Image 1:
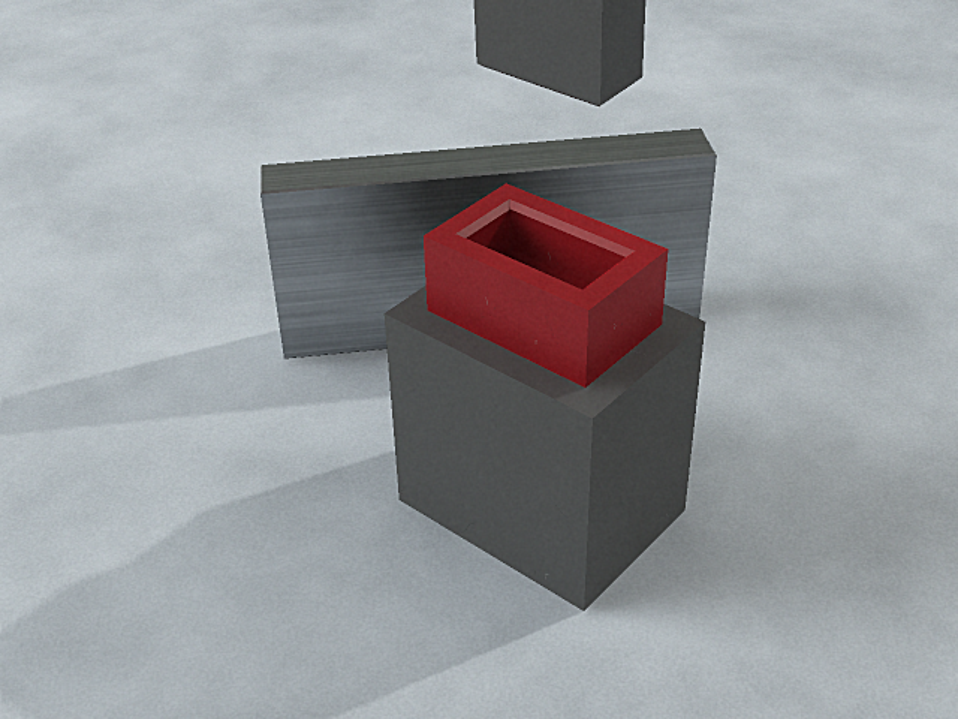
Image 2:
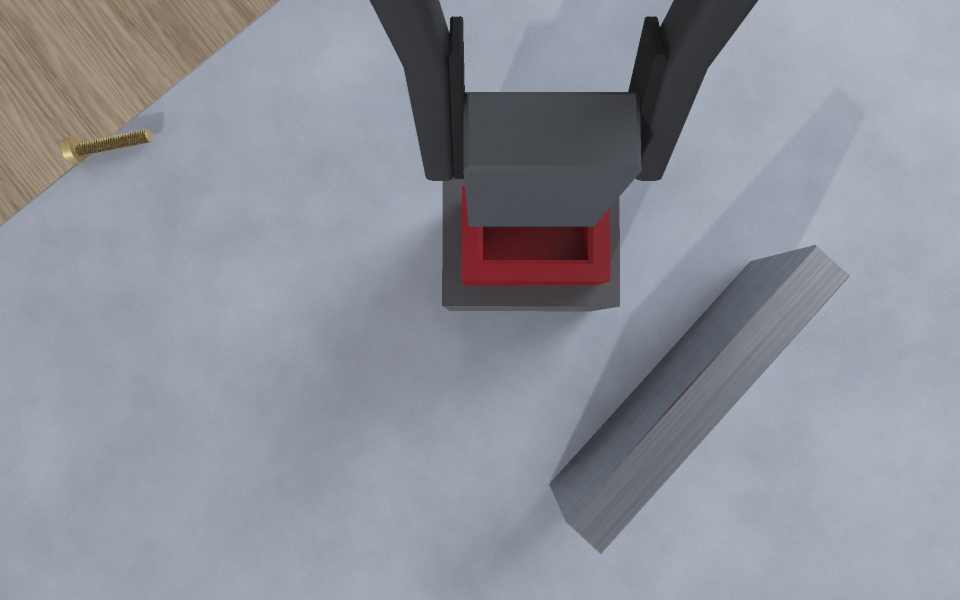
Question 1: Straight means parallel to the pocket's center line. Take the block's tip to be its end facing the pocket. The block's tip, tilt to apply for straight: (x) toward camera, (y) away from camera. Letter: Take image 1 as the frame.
x
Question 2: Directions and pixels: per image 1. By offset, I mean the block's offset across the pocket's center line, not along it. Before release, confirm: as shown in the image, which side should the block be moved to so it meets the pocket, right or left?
Left
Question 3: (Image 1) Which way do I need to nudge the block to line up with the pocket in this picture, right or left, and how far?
Left, 2.4 mm
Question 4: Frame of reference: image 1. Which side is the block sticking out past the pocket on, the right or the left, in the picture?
right
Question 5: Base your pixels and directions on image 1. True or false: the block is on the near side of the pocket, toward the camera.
True
